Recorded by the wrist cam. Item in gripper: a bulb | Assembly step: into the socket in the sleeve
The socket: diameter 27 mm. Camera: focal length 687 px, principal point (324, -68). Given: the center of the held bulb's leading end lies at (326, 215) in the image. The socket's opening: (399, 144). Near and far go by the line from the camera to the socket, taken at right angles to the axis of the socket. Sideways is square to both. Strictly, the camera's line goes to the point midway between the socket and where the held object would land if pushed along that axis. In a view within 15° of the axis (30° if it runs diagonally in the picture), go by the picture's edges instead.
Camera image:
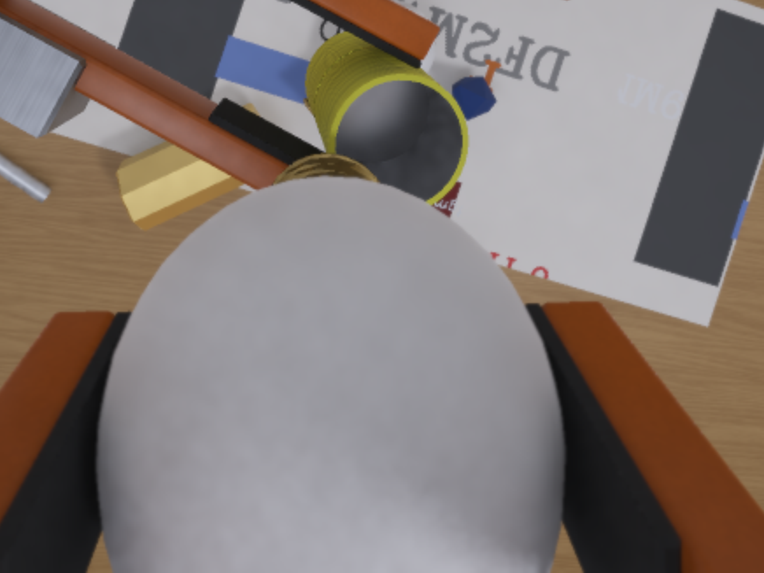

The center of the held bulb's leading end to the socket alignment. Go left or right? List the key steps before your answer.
Leading end at (326, 215), socket at (399, 144)
Gap along the axis ≈ 5.1 mm
Pushed straight in, it lands at (323, 204)
Its miss has a component of 93.9 px left
Scale that way ≈ 4.89 px/mm
Offset = 93.9 / 4.89 = 19.2 mm
Answer: right
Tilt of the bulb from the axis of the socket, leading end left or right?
right
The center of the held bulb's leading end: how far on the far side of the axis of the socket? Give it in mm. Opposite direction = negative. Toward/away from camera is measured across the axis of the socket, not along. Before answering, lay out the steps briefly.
Leading end at (326, 215), socket at (399, 144)
Gap along the axis ≈ 5.1 mm
Pushed straight in, it lands at (323, 204)
Its miss has a component of 20.1 px farther from the camera
Scale that way ≈ 4.71 px/mm
Offset = 20.1 / 4.71 = 4.3 mm
Answer: 4.3
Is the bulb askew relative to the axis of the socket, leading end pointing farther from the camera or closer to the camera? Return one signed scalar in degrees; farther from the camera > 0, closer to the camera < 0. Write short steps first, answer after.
Leading end at (326, 215)
50 mm back along its center line: (329, 374)
If it were straight, that would be at (376, 393)
The difference has a component of 36.2 px closer to the camera
At about 7.58 px/mm, that's 36.2 / 7.58 = 4.8 mm
Its back end leans asin(4.8 / 50) = 6° that way, so its leading end points farther from the camera
Answer: 6
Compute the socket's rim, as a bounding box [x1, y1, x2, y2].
[335, 80, 462, 208]
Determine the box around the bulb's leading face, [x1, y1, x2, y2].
[267, 156, 386, 275]
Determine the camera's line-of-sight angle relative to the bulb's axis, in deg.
21
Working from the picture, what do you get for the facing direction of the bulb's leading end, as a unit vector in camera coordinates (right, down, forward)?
[0.00, 0.02, 1.00]
